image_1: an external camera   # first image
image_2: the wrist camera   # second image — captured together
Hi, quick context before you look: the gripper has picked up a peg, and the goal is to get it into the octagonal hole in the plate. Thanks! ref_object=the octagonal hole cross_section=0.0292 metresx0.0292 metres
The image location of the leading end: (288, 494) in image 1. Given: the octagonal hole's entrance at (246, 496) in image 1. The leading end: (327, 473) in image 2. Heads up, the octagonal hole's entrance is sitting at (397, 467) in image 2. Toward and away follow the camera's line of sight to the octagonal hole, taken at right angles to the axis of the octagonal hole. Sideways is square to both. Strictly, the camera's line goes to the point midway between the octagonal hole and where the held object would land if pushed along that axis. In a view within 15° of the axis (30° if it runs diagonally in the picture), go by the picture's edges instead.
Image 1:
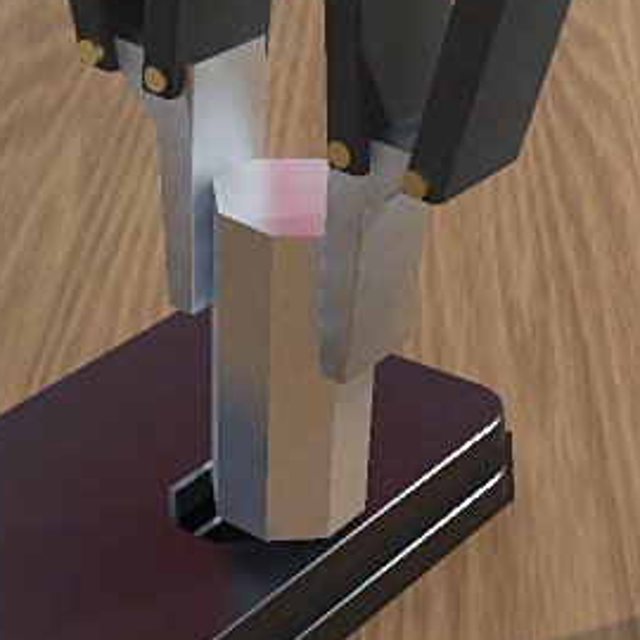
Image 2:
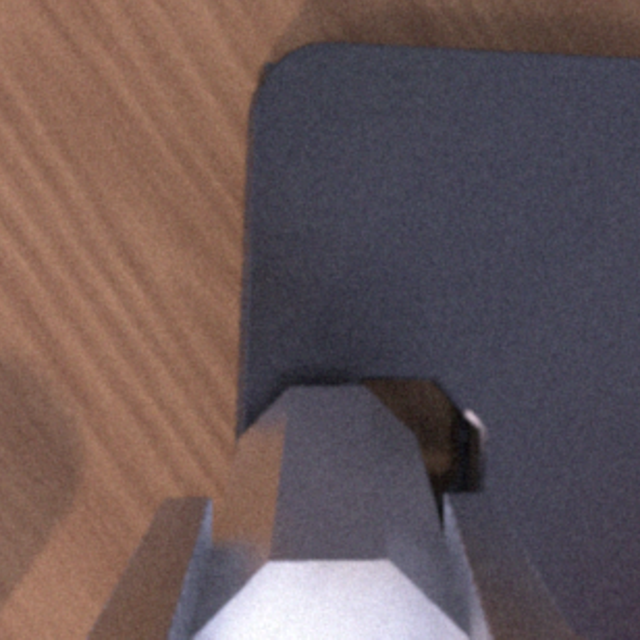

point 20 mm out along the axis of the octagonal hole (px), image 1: (234, 414)
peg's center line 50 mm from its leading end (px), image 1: (295, 278)
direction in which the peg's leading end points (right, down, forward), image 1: [-0.12, 0.80, 0.59]
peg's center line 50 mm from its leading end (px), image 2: (329, 621)
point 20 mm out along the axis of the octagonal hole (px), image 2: (423, 504)
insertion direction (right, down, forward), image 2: [-0.14, 0.02, 0.99]
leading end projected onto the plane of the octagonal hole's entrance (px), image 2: (323, 464)
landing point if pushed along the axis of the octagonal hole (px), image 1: (291, 517)
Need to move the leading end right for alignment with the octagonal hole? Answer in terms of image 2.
yes
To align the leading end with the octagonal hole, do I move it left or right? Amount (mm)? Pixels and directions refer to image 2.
right, 11 mm
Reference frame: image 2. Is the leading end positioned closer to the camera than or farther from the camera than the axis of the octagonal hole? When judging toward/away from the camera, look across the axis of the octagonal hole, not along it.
closer
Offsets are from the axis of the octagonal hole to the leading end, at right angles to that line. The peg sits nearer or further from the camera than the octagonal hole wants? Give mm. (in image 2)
Nearer, 7 mm.
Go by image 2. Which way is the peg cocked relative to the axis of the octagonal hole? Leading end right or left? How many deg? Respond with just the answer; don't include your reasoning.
right, 8°
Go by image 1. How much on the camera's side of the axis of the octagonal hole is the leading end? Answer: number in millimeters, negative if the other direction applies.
10
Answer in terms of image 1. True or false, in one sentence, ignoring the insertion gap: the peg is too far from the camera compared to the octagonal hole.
False, it is not too far from the camera.
